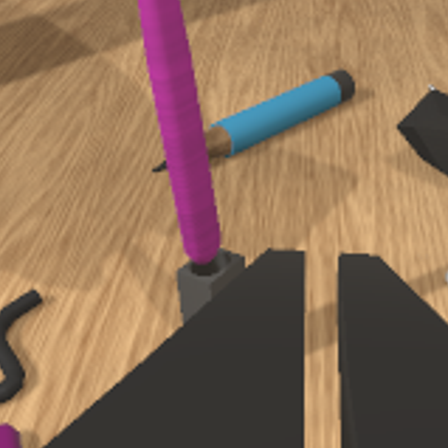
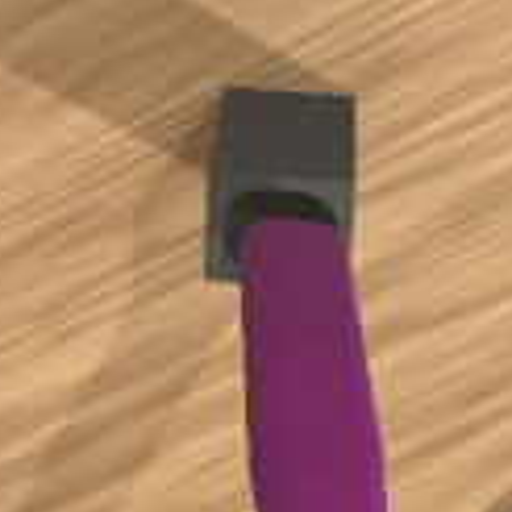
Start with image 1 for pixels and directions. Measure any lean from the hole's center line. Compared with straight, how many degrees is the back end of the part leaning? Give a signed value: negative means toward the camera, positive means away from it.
-1.8°
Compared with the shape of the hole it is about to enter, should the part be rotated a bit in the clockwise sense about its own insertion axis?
No
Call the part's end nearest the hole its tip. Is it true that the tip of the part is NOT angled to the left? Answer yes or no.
yes
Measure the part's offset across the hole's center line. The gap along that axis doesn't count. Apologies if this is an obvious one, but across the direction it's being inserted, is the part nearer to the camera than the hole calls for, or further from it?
nearer
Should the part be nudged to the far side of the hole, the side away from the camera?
Yes
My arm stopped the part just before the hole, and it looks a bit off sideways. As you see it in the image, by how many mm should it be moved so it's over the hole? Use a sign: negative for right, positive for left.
-1.2 mm
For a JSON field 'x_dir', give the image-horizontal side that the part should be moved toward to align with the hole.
right
